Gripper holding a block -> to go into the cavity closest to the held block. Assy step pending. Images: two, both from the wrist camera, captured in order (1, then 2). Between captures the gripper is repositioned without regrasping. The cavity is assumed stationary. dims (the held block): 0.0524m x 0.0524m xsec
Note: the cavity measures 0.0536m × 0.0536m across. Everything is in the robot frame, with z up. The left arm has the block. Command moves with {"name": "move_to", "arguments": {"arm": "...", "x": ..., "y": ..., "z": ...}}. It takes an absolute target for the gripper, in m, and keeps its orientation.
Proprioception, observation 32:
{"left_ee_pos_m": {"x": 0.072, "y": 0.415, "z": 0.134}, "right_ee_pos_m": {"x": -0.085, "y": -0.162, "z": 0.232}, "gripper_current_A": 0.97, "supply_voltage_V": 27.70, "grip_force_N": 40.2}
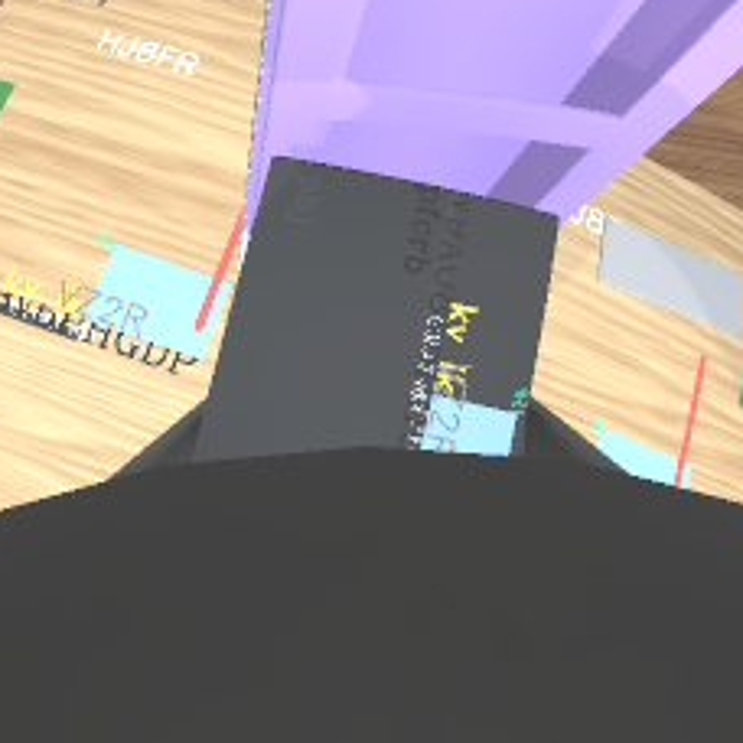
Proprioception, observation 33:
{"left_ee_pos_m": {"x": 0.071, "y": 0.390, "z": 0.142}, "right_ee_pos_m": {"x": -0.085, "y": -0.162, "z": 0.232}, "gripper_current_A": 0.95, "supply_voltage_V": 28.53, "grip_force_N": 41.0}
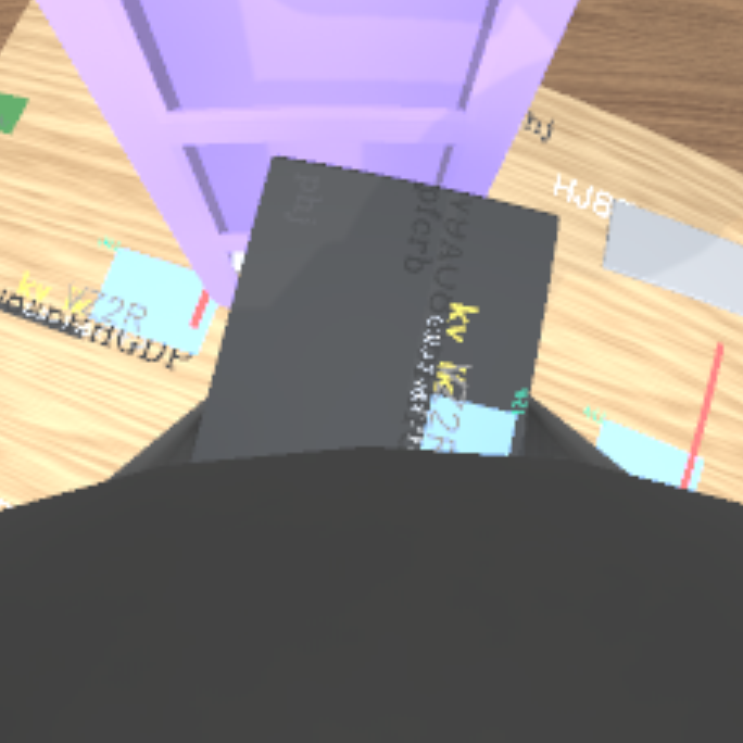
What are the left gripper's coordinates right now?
{"x": 0.071, "y": 0.390, "z": 0.142}
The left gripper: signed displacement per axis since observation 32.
{"x": -0.001, "y": -0.025, "z": 0.008}
